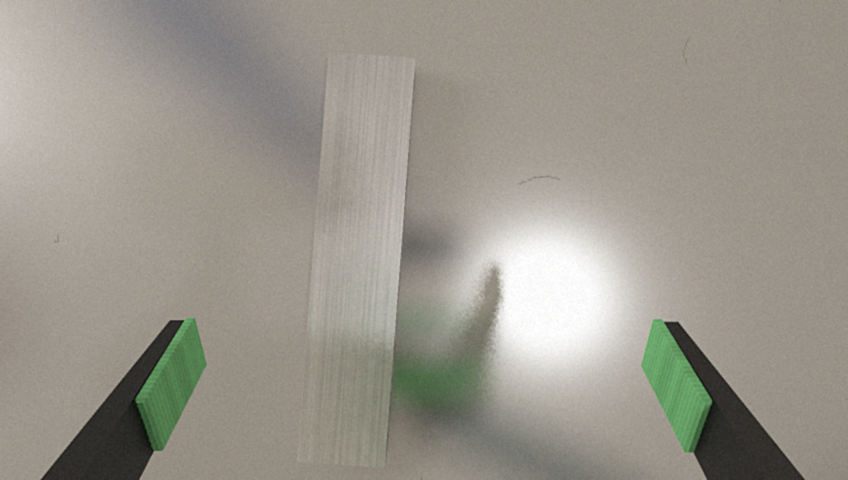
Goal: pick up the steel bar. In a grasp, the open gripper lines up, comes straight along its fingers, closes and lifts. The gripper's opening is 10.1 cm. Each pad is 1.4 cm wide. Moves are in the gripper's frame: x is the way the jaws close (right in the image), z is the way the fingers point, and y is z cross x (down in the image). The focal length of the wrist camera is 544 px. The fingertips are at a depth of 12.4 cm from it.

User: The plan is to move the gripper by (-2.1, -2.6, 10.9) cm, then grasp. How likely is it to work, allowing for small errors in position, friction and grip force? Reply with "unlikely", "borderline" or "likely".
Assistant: unlikely

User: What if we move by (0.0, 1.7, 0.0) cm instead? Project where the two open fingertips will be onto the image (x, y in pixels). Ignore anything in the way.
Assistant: (215, 394) and (632, 395)

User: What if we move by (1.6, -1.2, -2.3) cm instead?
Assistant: (230, 369) and (791, 370)

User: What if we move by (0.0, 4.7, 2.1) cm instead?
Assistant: (256, 416) and (590, 417)
